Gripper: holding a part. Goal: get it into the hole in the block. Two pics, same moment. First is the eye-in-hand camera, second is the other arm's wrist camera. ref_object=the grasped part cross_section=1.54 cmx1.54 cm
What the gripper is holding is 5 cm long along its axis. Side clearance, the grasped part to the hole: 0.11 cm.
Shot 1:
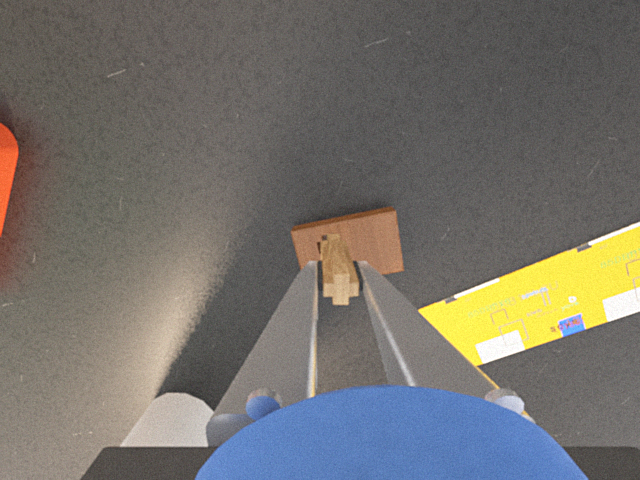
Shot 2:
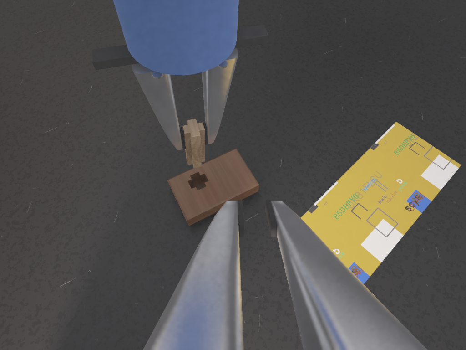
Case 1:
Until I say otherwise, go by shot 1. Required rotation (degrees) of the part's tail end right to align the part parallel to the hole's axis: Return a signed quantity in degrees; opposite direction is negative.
-4.7
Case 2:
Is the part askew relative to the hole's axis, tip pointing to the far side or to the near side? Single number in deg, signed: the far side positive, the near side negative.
-2.5
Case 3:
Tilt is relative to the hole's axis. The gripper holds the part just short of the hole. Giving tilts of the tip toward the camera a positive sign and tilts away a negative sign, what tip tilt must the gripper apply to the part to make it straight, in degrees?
-2.5°
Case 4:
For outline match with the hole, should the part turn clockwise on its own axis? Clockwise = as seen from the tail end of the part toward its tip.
No
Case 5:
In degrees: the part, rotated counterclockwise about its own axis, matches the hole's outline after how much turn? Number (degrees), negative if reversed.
12.6
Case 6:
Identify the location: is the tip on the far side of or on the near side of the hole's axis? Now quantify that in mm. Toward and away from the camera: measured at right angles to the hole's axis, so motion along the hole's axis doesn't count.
Near side, 8.9 mm
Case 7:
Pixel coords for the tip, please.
(333, 245)
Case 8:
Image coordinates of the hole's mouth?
(329, 245)
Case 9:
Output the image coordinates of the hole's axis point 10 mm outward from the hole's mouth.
(329, 250)
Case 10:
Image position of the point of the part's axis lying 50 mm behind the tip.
(341, 289)
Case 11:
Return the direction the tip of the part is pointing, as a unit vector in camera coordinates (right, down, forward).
[-0.02, -0.37, 0.93]
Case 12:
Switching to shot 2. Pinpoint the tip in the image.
(195, 160)
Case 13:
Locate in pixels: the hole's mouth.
(198, 181)
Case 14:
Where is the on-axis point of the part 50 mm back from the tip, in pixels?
(193, 127)
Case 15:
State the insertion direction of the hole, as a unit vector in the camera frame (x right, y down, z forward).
[0.01, 0.46, 0.89]
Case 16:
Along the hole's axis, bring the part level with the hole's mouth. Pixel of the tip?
(198, 172)
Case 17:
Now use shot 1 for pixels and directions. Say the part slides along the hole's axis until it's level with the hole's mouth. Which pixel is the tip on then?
(333, 234)
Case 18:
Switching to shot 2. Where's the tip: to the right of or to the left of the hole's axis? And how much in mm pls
Right, 2.4 mm
